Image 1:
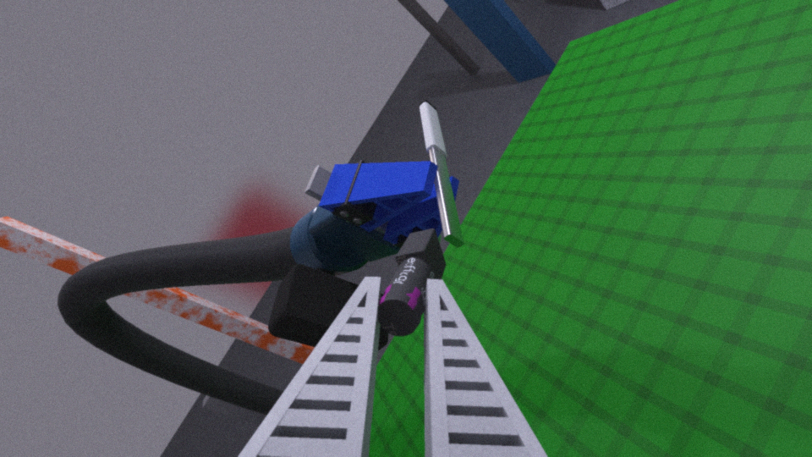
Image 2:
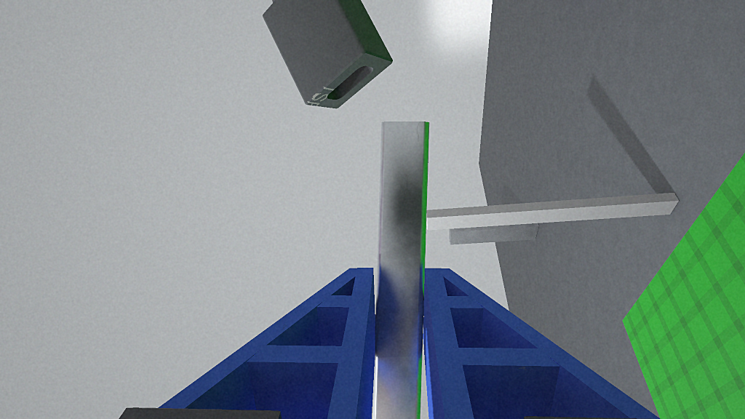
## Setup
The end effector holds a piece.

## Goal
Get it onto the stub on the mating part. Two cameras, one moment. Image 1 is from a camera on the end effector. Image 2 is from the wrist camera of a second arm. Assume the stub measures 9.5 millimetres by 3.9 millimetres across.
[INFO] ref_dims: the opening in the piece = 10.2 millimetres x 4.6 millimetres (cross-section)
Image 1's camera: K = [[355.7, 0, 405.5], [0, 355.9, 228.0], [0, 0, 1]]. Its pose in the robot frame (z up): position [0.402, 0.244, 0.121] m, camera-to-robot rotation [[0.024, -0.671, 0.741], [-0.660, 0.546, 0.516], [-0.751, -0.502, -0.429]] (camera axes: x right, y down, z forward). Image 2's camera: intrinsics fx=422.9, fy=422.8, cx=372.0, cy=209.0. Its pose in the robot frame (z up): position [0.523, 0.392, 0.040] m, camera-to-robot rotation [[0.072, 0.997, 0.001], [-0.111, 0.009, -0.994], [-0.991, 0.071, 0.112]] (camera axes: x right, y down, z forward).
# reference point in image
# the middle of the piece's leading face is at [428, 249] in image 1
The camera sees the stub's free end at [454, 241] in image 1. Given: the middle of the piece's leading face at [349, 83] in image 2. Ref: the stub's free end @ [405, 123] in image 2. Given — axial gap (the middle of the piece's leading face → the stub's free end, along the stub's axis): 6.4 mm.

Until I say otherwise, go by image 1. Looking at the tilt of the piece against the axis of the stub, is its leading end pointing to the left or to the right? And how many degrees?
13° right
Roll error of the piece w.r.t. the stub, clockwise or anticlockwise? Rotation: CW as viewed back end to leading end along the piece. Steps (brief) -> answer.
Across its leading end, its midline runs from [415, 251] to [440, 246]
Matched to the stub, that would run from [418, 256] to [437, 241]
So it's rolled about 25° clockwise
=> Clockwise
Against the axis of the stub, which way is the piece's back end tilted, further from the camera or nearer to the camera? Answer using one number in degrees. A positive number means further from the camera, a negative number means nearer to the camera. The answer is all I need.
-27
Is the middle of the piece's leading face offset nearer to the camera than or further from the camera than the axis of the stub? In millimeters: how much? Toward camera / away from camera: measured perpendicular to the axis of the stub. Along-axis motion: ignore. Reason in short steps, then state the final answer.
Image 1: leading end at [428, 249], stub at [454, 241]
Image 2: leading end at [349, 83], stub at [405, 123]
Let g be the gap along the axis, d the offset away from image 1's camera, and s the offset to the right in image 1
s ≈ -10.7 mm
In image 1 it looks 1.3 mm out along the axis: 0.76 g + 0.65 d + 0.03 s = 1.3
In image 2 it looks -10.7 mm across the axis (right is positive): 0.76 d + 0.65 s = -10.7
Solving: g = 6.3 mm, d = -4.9 mm
=> 4.9 mm nearer
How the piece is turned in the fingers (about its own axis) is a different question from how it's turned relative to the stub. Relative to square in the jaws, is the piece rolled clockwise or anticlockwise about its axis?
Anticlockwise
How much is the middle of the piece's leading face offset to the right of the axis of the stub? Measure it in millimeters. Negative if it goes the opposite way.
-10.7
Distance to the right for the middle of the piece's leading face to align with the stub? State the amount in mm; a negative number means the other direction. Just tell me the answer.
10.7
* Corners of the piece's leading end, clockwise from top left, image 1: [409, 233], [434, 227], [446, 265], [421, 269]
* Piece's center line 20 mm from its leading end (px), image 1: [416, 274]
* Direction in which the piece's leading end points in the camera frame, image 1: [0.25, -0.36, 0.90]
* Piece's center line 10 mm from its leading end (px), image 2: [327, 39]
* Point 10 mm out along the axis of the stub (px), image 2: [406, 73]
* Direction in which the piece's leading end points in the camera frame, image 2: [0.44, 0.89, -0.14]
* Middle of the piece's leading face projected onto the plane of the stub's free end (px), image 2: [348, 117]
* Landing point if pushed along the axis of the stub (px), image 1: [426, 237]
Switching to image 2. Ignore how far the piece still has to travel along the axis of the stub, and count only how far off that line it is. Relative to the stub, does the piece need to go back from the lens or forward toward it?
Back from the lens, 4.1 mm.
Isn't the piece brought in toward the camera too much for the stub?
Yes
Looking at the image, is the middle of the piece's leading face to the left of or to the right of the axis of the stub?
Left
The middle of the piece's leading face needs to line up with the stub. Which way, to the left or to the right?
Right
